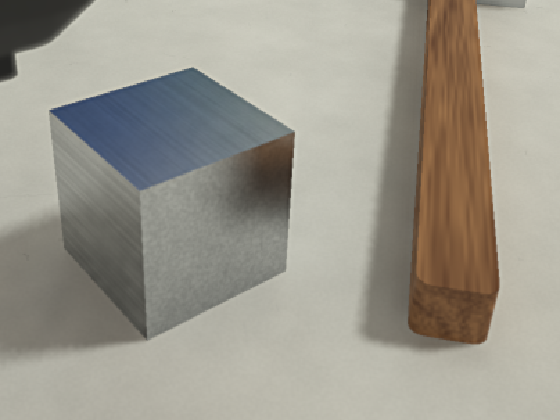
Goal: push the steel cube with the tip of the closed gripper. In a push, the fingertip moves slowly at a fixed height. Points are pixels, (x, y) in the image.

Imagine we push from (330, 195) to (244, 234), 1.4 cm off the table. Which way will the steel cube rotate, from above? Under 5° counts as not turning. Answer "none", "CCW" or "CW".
CW
